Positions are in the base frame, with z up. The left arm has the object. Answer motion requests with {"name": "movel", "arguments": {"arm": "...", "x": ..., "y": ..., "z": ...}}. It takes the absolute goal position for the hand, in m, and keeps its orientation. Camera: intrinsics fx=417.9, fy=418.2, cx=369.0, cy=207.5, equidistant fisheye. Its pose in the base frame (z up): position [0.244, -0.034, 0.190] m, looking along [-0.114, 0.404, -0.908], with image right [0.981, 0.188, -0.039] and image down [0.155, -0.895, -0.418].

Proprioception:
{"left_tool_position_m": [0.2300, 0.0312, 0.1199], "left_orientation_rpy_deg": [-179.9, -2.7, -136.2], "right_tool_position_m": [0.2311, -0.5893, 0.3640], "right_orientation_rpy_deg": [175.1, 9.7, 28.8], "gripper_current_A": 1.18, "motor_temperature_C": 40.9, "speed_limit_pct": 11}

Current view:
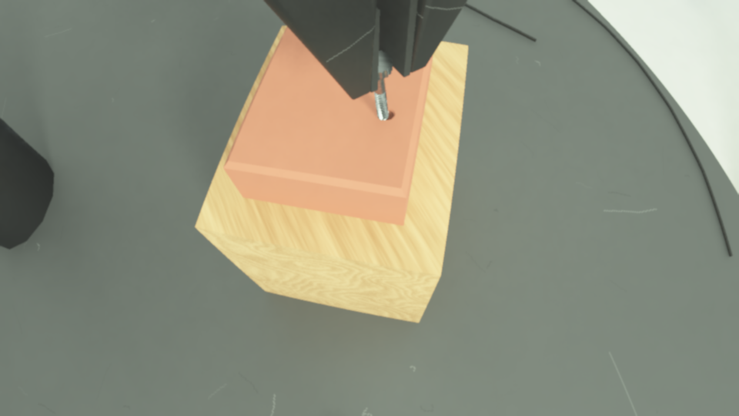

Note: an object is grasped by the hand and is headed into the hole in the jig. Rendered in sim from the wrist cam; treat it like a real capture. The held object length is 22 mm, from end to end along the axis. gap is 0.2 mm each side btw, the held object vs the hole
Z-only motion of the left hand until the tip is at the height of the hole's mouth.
{"name": "movel", "arguments": {"arm": "left", "x": 0.2300, "y": 0.0312, "z": 0.1197}}
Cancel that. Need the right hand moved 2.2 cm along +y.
{"name": "movel", "arguments": {"arm": "right", "x": 0.2311, "y": -0.5673, "z": 0.3640}}
